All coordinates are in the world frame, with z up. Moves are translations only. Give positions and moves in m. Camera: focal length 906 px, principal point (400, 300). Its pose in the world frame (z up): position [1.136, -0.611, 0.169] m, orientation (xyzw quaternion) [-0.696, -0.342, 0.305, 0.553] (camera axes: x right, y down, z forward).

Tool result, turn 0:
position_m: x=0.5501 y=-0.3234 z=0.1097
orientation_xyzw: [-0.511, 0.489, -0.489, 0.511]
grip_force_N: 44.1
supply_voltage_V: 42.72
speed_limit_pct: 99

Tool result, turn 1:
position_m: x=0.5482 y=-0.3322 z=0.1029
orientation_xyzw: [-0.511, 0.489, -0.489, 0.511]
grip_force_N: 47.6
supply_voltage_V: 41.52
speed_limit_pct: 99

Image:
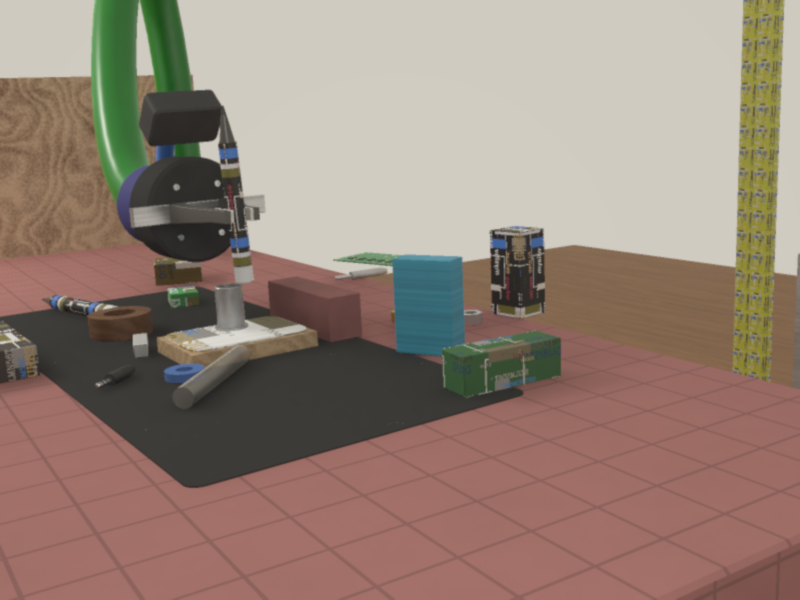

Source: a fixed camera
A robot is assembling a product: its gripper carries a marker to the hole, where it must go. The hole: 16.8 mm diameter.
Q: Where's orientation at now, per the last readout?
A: [-0.511, 0.489, -0.489, 0.511]
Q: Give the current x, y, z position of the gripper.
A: x=0.5482 y=-0.3322 z=0.1029
